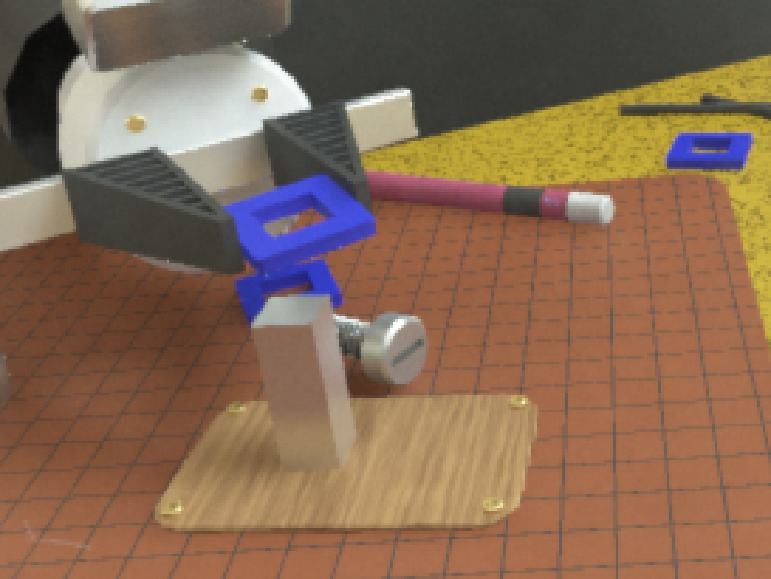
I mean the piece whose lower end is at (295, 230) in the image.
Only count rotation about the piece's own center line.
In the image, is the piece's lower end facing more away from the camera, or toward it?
away
